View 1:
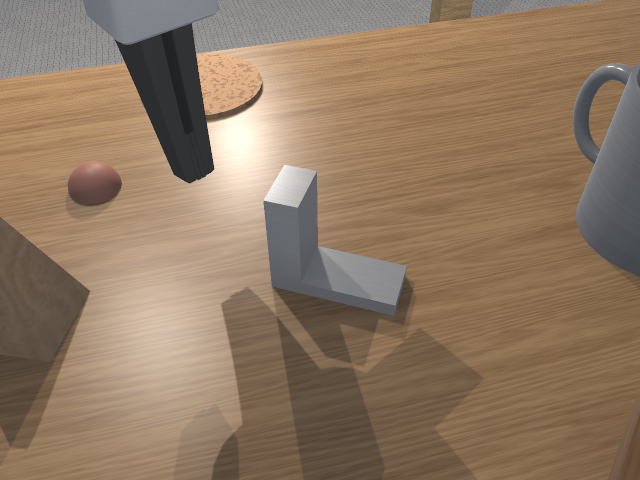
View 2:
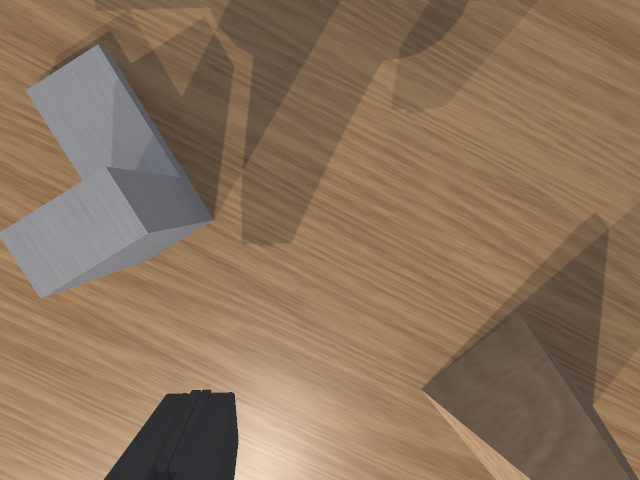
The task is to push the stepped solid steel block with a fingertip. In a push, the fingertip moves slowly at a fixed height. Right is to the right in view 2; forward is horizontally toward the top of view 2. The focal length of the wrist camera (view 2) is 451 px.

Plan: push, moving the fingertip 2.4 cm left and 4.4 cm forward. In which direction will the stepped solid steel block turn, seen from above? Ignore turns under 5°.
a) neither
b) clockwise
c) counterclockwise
a
